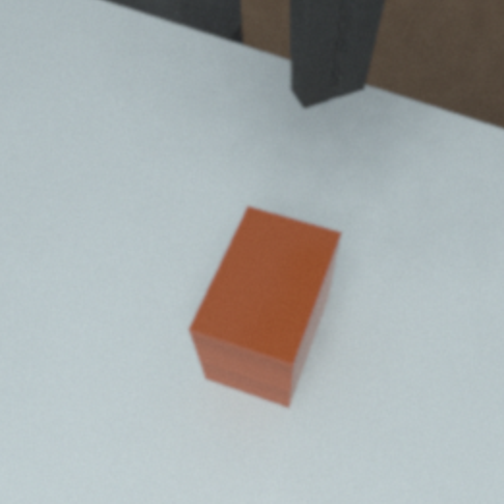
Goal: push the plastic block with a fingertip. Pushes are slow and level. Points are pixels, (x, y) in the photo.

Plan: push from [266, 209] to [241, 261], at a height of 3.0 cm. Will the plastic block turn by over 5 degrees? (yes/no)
yes
